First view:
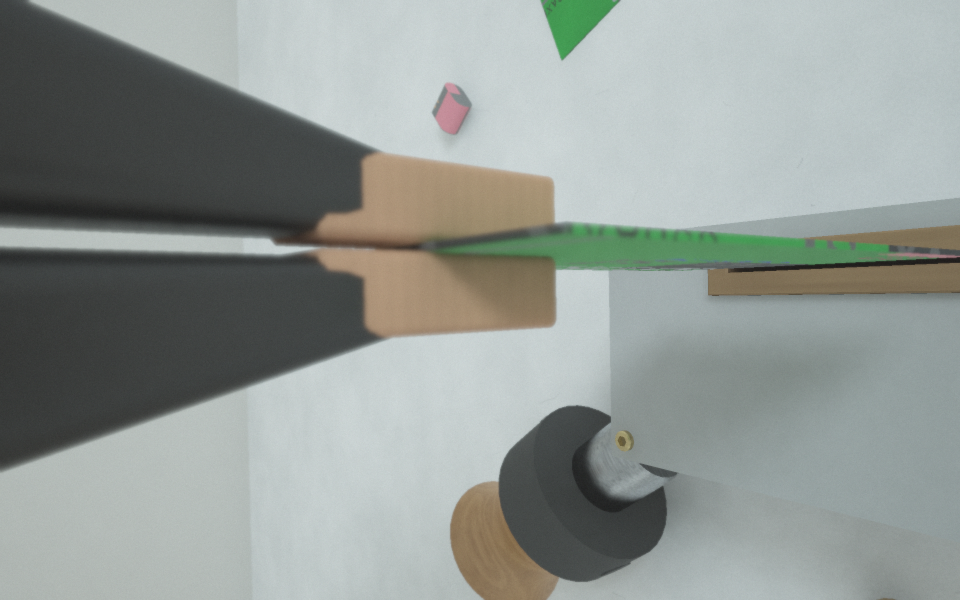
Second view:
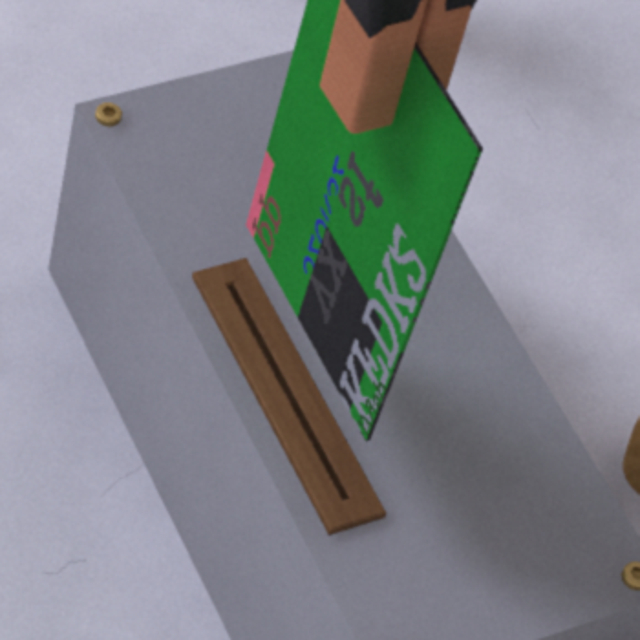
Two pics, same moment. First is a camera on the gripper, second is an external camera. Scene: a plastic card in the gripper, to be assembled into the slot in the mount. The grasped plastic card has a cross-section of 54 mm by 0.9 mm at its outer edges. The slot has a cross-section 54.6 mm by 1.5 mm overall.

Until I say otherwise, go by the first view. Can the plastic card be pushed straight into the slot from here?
Yes. It's lined up and straight, so guide it straight in.
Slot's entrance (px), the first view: [846, 264]
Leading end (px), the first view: [796, 262]
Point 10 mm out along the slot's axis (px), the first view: [822, 263]
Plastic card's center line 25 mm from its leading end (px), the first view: [718, 260]
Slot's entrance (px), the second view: [287, 388]
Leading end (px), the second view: [306, 330]
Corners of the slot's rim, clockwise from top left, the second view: [229, 287], [235, 286], [348, 493], [341, 495]
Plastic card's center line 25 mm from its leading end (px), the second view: [331, 251]
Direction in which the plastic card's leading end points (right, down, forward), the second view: [-0.10, 0.57, 0.82]
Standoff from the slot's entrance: 20 mm
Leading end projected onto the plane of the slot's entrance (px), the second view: [287, 387]
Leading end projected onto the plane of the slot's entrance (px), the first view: [846, 264]
